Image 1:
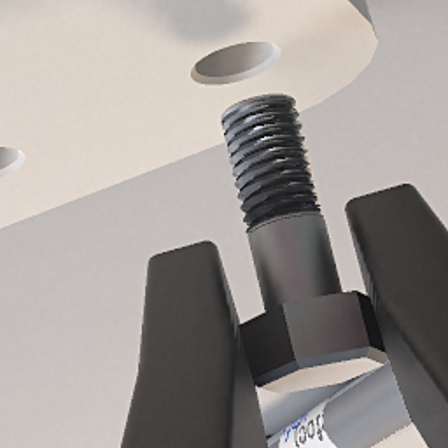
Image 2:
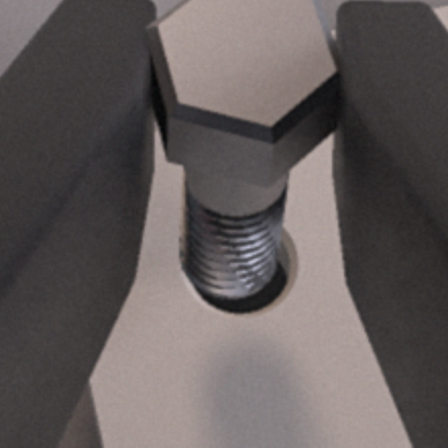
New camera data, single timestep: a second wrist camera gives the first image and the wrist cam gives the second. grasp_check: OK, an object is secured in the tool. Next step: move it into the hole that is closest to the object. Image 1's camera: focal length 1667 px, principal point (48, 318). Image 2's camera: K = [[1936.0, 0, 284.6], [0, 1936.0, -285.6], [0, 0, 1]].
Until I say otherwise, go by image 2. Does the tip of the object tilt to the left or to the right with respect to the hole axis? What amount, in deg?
Left, 1°
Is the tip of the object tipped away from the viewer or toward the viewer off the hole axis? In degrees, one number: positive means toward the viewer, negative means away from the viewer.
2
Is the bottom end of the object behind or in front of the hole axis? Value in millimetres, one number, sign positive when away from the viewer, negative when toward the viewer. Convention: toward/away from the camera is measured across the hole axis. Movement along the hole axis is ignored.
-3
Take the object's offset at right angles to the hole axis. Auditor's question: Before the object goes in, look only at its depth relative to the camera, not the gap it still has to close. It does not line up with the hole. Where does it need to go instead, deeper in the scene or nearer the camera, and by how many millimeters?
Deeper in the scene, 3 mm
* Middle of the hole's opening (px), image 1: (235, 63)
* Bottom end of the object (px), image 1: (257, 108)
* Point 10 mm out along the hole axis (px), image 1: (258, 151)
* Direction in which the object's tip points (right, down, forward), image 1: [-0.19, -0.95, 0.24]
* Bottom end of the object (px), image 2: (228, 254)
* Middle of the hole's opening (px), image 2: (239, 262)
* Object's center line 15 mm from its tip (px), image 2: (237, 151)
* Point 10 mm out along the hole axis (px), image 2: (243, 202)
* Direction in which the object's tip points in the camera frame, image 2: [-0.06, 0.70, 0.72]
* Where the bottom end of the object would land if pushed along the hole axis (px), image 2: (226, 291)
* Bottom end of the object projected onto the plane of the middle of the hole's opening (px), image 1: (242, 51)
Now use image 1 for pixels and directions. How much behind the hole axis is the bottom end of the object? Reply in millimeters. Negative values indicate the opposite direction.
-3
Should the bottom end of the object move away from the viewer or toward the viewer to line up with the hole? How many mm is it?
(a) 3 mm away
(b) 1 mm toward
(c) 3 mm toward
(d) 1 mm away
a
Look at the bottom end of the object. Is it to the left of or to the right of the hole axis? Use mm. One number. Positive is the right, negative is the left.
1
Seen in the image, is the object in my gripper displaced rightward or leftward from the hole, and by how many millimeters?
Rightward, 1 mm
